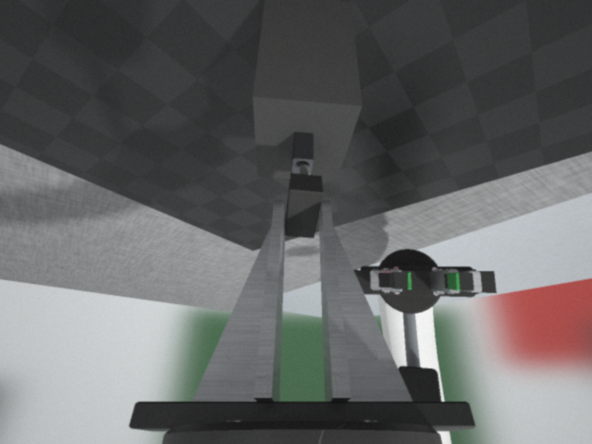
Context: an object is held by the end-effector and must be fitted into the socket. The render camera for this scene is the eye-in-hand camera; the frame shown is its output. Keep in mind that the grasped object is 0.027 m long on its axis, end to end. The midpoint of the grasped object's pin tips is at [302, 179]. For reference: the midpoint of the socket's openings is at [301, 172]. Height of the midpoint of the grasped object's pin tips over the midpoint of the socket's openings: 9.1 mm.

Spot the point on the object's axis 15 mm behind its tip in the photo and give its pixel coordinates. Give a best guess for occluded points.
[302, 198]
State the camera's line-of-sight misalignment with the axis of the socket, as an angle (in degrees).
54
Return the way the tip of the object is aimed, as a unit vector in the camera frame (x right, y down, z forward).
[-0.01, -0.65, 0.76]
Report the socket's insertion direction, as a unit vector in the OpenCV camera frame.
[0.02, -0.89, 0.46]
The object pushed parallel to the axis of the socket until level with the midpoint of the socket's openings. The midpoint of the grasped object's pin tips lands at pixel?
[302, 164]
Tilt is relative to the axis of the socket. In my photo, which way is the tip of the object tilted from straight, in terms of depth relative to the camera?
Away from the camera
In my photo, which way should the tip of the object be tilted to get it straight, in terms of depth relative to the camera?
Toward the camera
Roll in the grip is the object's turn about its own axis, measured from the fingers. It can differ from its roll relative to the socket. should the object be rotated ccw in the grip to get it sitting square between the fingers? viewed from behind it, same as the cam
yes
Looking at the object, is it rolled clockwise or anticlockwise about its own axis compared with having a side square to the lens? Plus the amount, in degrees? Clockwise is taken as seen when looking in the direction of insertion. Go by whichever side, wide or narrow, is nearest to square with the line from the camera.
7 degrees clockwise
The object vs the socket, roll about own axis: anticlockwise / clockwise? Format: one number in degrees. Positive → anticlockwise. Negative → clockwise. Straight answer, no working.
-2
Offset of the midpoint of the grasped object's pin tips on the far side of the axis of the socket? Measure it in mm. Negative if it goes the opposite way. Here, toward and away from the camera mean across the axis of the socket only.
-6.9
